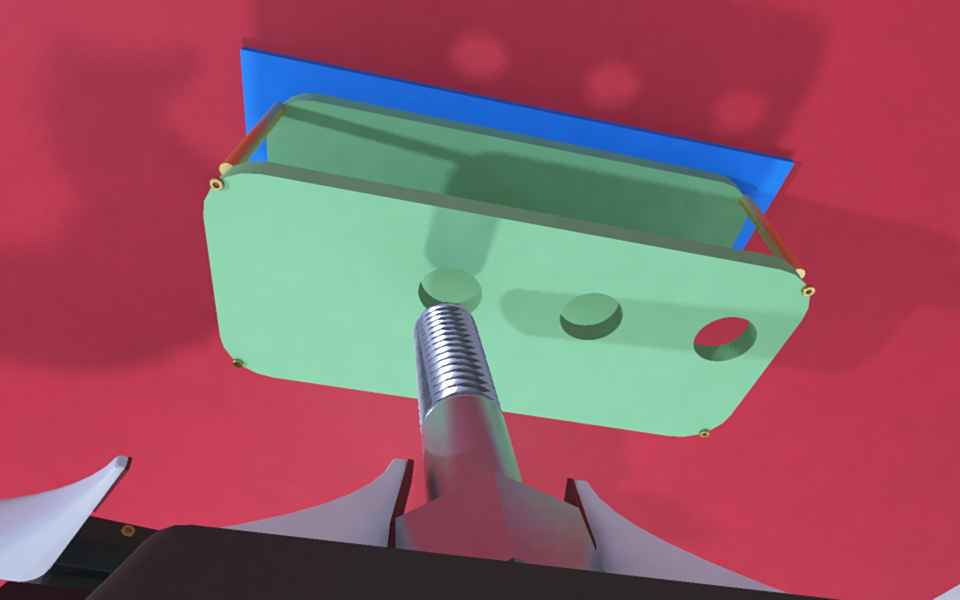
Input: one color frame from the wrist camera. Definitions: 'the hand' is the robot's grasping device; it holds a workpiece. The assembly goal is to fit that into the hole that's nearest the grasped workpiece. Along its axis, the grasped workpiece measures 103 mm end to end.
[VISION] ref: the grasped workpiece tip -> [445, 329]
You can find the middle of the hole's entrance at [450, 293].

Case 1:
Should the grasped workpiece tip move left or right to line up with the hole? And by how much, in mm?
0 mm

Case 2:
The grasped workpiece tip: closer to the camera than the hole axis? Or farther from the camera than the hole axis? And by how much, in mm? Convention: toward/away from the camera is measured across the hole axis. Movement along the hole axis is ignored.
farther, 1 mm

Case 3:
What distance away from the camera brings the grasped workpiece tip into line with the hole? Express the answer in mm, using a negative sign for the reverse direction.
-1

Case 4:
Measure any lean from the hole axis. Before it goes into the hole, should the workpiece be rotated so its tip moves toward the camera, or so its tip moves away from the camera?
It should be rotated so its tip moves toward the camera.

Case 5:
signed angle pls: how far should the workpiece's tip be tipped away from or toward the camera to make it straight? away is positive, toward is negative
-16°
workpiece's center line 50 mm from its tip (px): [463, 429]
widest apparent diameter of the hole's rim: 64 px
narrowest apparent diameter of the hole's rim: 50 px
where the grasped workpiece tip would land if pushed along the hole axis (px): [449, 295]
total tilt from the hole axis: 18 deg
